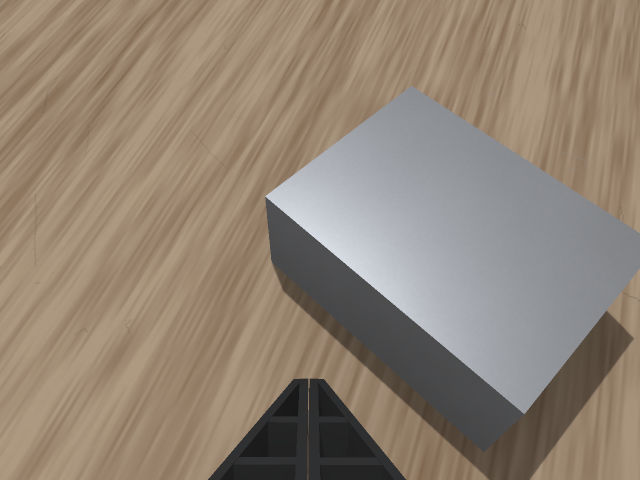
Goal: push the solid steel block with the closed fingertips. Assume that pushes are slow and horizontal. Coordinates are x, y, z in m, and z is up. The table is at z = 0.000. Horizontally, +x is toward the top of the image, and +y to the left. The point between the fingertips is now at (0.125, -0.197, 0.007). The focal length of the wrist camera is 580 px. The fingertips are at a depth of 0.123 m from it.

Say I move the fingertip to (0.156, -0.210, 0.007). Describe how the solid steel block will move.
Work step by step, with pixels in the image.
The push goes from (308, 395) to (363, 269).
In the image, it goes mostly up.
The center of mass is at (444, 254). Projected to the push's height, it's at (439, 269).
The push's line passes left of the center of mass.
Pushing up, left of the center of mass, turns it clockwise.
Answer: It slides, and turns clockwise by about 20° (seen from above).

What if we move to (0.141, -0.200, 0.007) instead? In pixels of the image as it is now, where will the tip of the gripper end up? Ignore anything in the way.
(319, 326)
